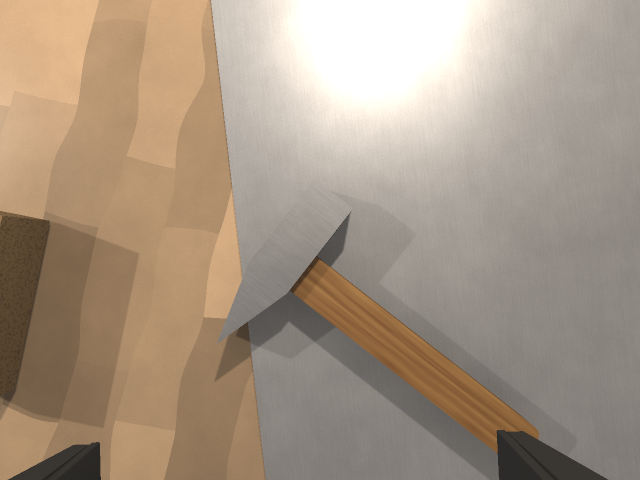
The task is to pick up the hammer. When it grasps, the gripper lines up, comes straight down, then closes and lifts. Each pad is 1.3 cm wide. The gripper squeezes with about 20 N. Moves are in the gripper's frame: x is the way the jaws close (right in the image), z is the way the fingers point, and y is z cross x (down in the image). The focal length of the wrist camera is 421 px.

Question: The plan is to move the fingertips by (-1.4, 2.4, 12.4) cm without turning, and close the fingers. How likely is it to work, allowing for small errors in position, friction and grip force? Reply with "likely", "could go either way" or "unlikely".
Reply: unlikely

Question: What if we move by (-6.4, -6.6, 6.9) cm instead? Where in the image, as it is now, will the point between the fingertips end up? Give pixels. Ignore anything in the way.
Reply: (158, 233)

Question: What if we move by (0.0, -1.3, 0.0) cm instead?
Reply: (296, 412)
